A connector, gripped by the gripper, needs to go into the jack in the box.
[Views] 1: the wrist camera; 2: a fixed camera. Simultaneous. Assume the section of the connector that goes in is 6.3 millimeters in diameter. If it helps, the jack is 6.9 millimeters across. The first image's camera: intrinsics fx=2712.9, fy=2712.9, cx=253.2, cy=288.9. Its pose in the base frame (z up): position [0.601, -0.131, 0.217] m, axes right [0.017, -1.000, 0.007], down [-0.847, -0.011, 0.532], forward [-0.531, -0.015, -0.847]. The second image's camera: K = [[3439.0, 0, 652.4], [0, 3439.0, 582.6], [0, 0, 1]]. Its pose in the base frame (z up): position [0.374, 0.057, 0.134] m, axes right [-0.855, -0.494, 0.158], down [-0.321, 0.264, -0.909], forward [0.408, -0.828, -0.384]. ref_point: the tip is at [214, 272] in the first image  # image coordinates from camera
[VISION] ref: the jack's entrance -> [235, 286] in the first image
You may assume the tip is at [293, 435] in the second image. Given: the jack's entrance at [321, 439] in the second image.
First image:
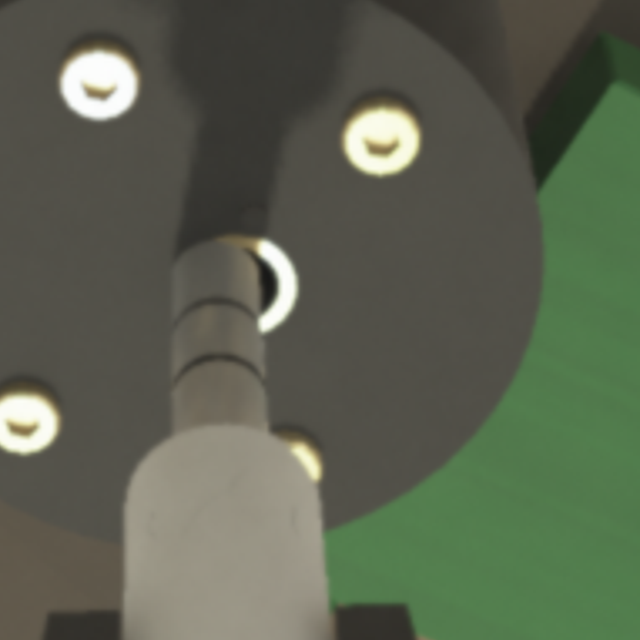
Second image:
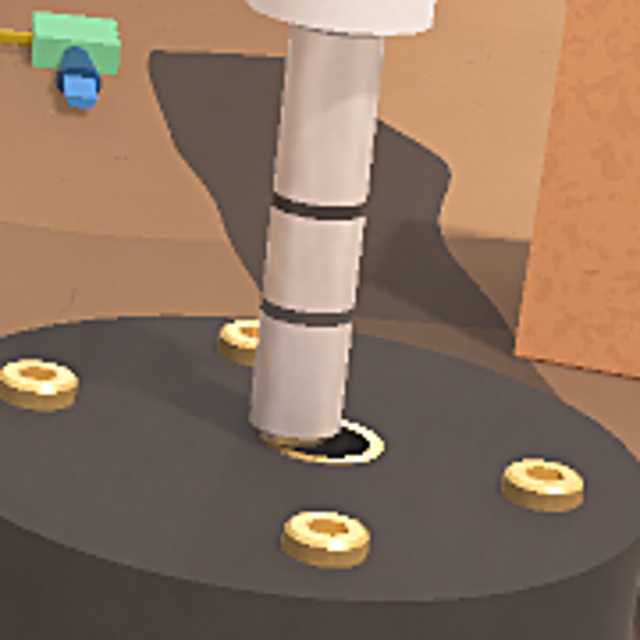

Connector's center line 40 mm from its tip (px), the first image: [226, 599]
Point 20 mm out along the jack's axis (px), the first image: [235, 443]
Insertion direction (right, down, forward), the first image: [-0.01, -0.53, 0.85]
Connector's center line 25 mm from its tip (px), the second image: [331, 85]
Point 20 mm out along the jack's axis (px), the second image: [357, 166]
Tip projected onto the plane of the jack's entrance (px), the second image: [292, 439]
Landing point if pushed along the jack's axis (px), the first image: [214, 270]
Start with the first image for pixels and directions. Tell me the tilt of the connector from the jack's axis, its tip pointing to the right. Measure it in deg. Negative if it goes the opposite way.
-1
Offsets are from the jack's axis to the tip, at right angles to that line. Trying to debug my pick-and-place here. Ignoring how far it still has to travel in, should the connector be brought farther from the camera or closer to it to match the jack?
Farther
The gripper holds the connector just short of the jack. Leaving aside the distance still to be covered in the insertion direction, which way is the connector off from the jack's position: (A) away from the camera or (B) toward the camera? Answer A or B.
B
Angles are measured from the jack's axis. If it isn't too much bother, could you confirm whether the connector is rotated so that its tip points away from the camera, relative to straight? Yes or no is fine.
Yes
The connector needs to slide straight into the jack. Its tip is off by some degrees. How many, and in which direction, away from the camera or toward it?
2 degrees, away from the camera.
